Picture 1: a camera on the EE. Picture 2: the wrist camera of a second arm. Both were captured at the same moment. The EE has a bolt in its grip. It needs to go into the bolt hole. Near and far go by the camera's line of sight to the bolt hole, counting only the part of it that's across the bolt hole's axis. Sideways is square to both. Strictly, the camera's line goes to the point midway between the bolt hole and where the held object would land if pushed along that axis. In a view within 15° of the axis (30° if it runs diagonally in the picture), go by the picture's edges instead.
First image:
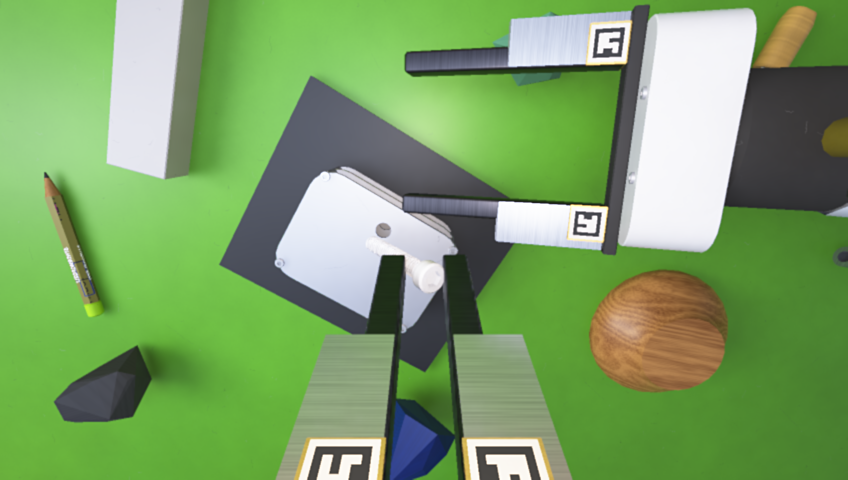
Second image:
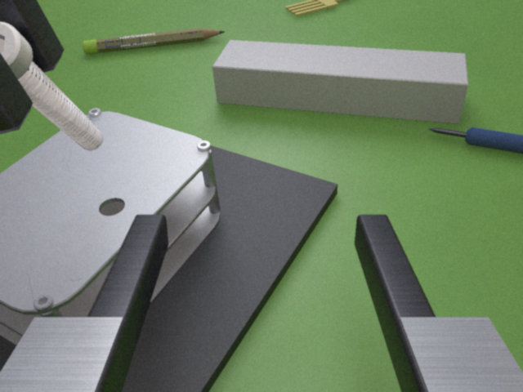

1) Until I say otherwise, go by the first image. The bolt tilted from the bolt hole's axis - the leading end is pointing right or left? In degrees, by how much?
30° left

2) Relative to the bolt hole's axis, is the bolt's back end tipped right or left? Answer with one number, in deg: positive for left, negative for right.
-30

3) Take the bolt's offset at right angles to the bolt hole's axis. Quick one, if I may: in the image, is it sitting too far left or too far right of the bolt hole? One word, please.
left

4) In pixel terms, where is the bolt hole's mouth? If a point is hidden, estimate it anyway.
(383, 230)

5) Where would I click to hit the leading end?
(372, 243)

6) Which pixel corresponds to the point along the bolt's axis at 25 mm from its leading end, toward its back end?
(396, 257)

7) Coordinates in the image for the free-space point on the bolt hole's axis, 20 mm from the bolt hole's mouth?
(379, 239)

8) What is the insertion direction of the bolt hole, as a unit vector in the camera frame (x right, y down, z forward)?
[0.00, -0.27, 0.96]

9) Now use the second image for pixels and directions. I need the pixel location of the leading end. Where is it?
(91, 139)

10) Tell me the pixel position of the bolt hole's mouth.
(111, 206)

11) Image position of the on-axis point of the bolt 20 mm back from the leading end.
(63, 113)

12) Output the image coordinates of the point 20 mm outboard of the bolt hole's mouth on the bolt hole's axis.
(95, 162)

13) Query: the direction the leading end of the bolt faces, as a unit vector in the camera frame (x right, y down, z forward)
[0.06, 0.25, 0.97]

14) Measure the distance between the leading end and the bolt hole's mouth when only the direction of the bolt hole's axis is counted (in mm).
27.2

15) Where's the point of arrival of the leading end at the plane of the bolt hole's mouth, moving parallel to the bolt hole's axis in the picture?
(114, 201)

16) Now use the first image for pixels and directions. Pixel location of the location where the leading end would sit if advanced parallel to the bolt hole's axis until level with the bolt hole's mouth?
(378, 229)

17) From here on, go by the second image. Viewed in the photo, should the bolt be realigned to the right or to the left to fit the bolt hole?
Left

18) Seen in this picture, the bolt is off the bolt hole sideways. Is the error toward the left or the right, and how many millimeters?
Toward the right, 1.3 mm

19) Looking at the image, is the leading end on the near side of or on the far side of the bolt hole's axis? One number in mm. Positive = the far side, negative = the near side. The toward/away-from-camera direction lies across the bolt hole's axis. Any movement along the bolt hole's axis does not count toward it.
2.3
